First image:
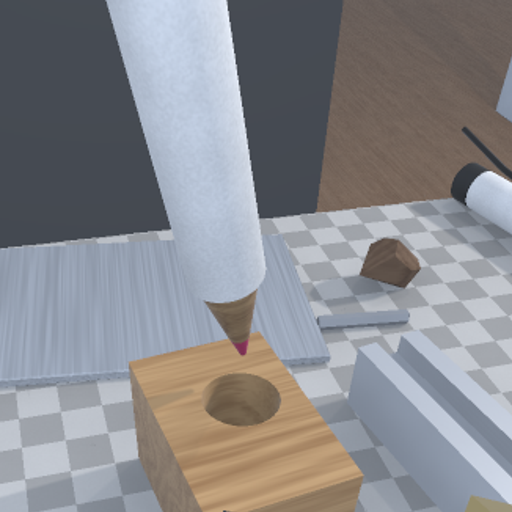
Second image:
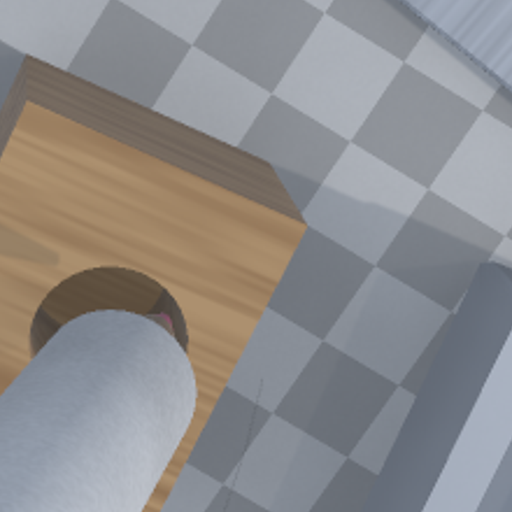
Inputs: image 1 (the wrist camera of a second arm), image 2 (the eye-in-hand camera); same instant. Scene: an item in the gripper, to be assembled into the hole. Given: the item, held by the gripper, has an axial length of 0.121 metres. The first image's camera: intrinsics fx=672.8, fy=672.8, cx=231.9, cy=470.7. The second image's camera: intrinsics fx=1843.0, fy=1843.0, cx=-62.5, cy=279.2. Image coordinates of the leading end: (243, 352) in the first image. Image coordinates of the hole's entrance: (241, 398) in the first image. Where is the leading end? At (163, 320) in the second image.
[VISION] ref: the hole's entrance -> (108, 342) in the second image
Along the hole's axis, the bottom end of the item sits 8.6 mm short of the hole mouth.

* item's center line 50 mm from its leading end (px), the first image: (209, 195)
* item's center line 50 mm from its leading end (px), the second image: (71, 451)
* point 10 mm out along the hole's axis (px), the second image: (111, 366)
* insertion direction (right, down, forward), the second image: [0.04, -0.27, 0.96]
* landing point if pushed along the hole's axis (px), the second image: (158, 301)
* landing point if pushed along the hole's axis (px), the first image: (241, 377)

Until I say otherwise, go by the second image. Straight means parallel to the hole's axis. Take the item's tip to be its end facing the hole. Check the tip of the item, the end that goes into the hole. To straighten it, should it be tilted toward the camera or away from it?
Toward the camera

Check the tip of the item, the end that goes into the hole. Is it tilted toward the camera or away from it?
Away from it

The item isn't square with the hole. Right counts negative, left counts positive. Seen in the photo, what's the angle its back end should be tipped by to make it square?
-15°

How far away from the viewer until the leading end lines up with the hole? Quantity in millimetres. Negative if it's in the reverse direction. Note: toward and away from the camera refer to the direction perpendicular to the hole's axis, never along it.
4.4

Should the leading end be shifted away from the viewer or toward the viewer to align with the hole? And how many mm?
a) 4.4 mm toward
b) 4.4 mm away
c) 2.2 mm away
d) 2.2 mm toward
b

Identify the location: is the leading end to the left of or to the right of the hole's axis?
right

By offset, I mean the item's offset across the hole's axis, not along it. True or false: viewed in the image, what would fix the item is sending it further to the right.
False

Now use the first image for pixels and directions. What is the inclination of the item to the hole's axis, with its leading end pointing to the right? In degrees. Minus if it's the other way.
10

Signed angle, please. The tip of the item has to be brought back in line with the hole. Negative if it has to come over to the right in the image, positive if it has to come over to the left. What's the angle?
10°
